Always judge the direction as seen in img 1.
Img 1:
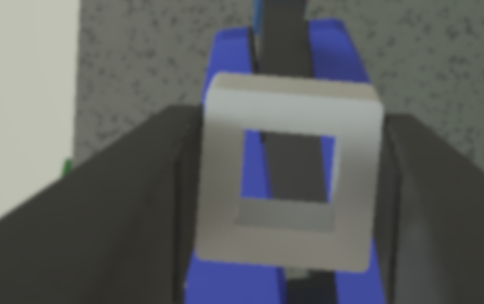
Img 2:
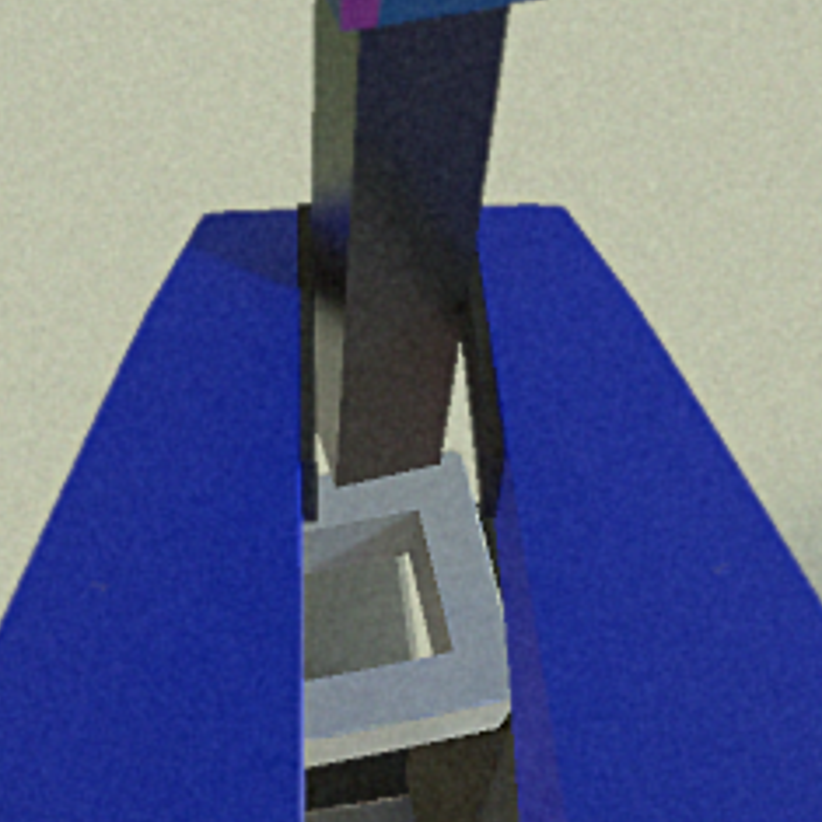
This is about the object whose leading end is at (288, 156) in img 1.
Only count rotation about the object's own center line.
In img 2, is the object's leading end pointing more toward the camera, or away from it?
toward
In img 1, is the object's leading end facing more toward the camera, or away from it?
away
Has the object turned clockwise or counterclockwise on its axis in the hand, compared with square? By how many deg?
2 degrees clockwise
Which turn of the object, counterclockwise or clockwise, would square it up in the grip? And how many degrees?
2 degrees counterclockwise
